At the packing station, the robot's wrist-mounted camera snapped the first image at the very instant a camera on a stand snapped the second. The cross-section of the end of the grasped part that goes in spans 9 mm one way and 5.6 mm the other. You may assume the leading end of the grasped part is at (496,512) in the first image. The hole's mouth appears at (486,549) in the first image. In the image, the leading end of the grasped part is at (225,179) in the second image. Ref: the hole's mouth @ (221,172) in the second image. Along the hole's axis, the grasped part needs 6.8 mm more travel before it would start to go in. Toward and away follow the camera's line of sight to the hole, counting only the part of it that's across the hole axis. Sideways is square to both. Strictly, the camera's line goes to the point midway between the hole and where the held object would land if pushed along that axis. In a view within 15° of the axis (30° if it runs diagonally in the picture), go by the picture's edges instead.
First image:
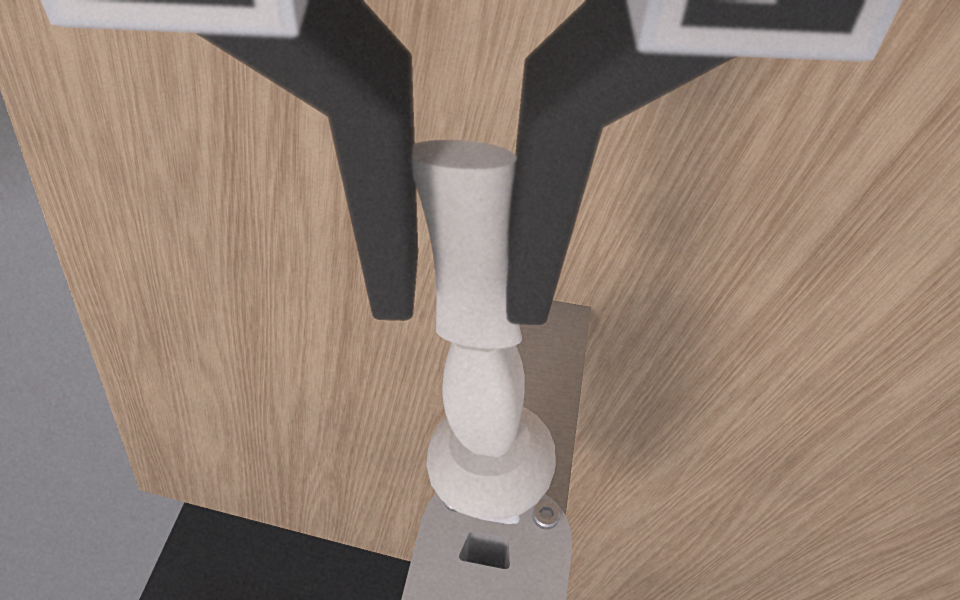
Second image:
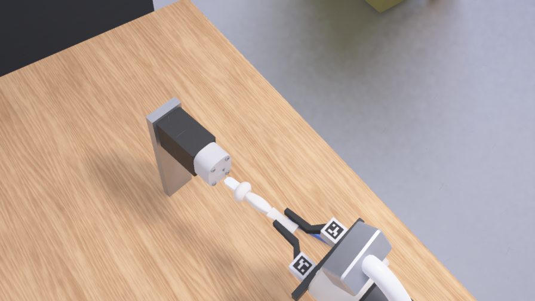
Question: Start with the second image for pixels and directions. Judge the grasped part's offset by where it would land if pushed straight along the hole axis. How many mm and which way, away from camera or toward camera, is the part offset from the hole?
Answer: 3.7 mm away from the camera.
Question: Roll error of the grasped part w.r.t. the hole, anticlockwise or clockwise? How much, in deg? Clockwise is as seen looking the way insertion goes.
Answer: clockwise, 1.1°
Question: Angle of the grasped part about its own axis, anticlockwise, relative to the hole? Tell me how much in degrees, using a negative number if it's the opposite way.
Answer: -1.1
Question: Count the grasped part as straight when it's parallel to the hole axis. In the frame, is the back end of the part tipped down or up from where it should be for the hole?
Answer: up
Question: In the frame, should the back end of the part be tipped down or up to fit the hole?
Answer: down
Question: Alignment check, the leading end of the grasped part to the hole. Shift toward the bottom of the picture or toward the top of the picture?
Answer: up
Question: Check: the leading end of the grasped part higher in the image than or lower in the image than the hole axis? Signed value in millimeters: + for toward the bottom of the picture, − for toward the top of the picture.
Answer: 2.3
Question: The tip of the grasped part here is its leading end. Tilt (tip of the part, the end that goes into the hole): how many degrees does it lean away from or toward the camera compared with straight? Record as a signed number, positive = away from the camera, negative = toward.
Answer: -1.6°
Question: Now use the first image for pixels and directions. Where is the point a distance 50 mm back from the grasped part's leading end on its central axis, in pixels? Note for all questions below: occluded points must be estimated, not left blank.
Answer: (479,344)
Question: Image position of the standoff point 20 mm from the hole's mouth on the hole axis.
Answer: (492,501)
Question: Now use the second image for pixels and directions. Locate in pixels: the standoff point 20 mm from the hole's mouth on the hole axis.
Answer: (236,185)
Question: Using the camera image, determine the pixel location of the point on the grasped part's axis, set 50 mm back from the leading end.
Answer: (268,210)
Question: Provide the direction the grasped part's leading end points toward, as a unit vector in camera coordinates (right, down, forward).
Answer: [-0.79, -0.53, 0.30]
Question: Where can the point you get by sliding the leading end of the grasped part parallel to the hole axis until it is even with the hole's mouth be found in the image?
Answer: (220,175)
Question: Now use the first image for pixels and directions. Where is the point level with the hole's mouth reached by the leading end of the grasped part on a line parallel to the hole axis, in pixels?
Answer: (494,528)
